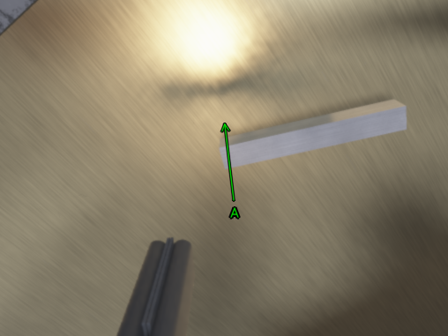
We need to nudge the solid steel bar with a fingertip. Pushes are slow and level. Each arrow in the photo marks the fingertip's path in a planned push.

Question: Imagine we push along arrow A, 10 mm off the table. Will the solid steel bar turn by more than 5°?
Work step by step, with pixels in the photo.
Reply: The push goes from [233, 200] to [224, 123].
In the photo, it goes mostly up.
The center of mass is at [309, 134].
The push's line passes left of the center of mass.
Pushing up, left of the center of mass, turns it clockwise.
Answer: Yes
